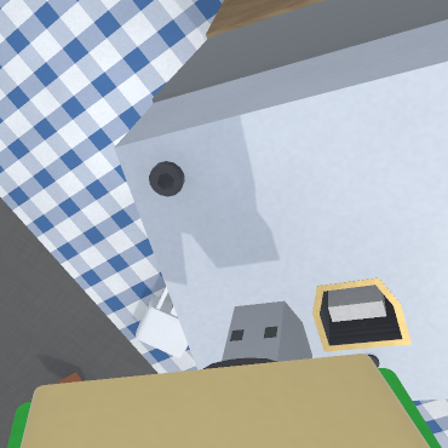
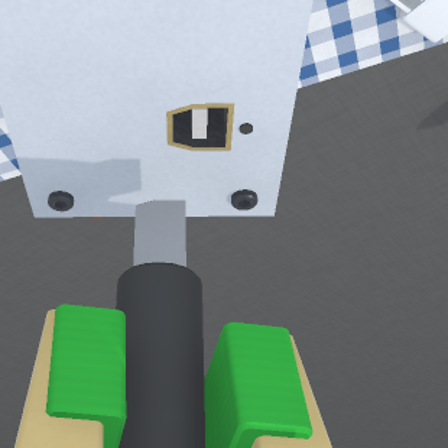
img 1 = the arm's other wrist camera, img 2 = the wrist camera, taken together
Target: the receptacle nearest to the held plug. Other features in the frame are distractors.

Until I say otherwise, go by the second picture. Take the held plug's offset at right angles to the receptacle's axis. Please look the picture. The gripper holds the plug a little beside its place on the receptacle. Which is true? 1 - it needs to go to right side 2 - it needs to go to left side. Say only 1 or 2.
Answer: 1

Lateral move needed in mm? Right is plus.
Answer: 5.8 mm

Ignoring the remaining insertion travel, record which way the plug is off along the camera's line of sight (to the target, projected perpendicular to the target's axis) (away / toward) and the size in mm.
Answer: Away, 8.5 mm

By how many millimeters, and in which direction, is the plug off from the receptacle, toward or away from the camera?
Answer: 8.5 mm away from the camera
